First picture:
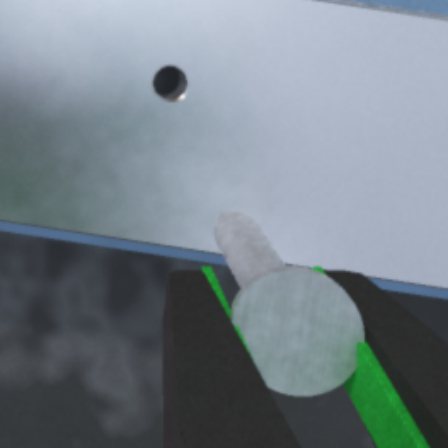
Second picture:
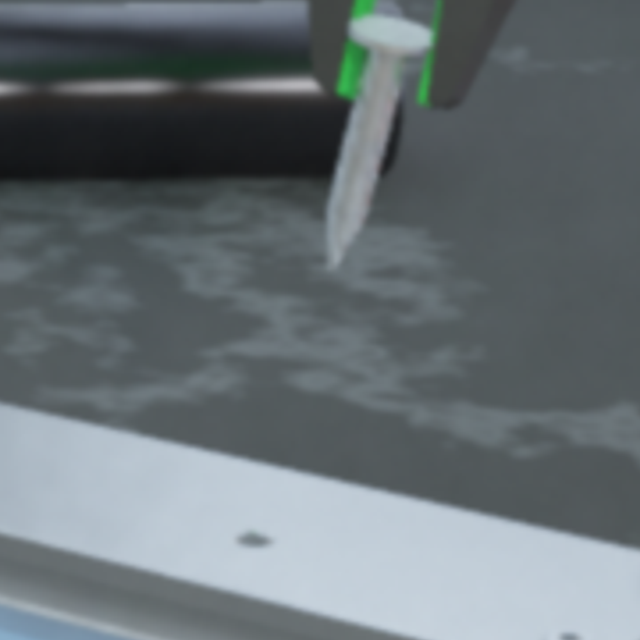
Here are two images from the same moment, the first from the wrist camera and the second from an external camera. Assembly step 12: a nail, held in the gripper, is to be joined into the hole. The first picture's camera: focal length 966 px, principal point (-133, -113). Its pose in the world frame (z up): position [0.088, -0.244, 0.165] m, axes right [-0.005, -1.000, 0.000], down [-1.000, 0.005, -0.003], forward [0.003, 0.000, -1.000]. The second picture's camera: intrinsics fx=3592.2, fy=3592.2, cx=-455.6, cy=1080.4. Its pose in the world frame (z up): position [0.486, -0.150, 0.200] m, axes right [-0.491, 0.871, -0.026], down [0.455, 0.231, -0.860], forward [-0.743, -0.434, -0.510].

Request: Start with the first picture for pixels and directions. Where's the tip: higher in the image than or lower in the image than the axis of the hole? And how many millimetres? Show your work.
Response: Tip at (223, 212), hole at (170, 83)
Gap along the axis ≈ 34.5 mm
Pushed straight in, it lands at (139, 136)
Its miss has a component of 53.4 px down in the image
Scale that way ≈ 6.6 px/mm
Offset = 53.4 / 6.6 = 8.1 mm
Answer: Lower, 8.1 mm
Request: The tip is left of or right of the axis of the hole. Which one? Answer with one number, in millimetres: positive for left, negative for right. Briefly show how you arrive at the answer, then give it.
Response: Tip at (223, 212), hole at (170, 83)
Gap along the axis ≈ 34.5 mm
Pushed straight in, it lands at (139, 136)
Its miss has a component of 31.2 px left
Scale that way ≈ 6.59 px/mm
Offset = 31.2 / 6.59 = 4.7 mm
Answer: 4.7
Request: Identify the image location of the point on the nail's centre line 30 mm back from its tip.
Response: (294, 327)
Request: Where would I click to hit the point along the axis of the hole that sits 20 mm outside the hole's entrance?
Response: (218, 113)
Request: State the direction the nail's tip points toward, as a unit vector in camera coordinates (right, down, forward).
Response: [0.17, 0.01, 0.99]
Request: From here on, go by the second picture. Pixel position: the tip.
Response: (331, 269)
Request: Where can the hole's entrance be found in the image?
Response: (254, 538)
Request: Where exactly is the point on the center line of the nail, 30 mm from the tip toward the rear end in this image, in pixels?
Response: (391, 39)
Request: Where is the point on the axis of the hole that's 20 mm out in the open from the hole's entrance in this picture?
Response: (265, 392)
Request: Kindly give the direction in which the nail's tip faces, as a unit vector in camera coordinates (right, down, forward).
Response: [-0.12, 0.81, 0.58]
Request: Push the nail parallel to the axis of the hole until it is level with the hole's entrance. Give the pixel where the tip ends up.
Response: (309, 523)
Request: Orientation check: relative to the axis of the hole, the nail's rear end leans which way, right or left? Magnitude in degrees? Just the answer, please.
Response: Right, 9°
